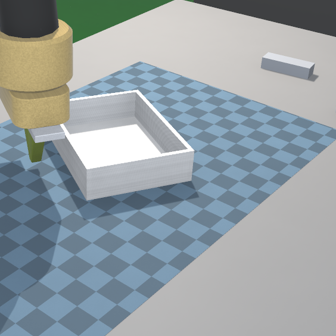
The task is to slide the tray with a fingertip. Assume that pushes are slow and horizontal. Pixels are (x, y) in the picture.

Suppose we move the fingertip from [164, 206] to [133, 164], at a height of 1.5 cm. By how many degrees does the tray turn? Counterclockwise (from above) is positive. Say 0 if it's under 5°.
0
